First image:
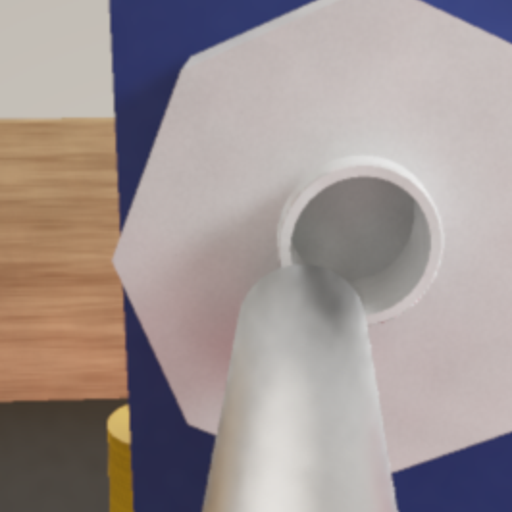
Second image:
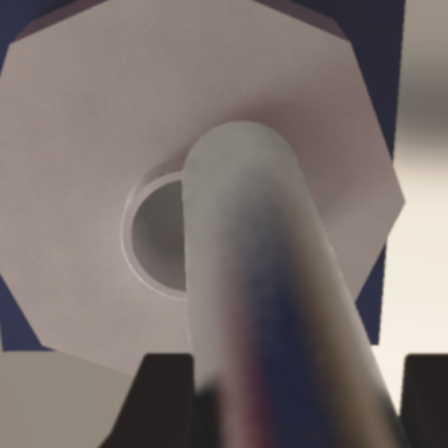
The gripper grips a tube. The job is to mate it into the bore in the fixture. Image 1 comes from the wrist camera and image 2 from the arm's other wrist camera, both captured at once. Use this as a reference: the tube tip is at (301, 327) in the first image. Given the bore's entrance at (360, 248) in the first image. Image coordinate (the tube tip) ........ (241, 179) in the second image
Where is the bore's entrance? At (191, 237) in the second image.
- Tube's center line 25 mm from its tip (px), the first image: (301, 376)
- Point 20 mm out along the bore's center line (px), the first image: (370, 279)
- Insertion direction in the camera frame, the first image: [0.03, -0.46, 0.89]
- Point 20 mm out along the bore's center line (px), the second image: (190, 276)
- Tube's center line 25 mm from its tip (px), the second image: (250, 224)
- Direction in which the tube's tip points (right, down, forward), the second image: [-0.07, -0.46, 0.89]
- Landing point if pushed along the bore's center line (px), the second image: (240, 173)
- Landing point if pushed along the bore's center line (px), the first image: (301, 321)
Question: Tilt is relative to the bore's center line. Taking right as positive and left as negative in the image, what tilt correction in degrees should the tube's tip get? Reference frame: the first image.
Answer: -2°
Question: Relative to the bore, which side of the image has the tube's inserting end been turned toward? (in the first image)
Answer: Right
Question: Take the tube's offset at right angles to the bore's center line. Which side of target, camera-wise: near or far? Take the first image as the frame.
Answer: Far.
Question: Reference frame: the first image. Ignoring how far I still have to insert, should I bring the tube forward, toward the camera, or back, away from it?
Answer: I should bring it forward.
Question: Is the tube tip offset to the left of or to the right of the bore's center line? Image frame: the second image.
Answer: Right
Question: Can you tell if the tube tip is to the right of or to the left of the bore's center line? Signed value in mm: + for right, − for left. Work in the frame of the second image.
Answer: 10.5
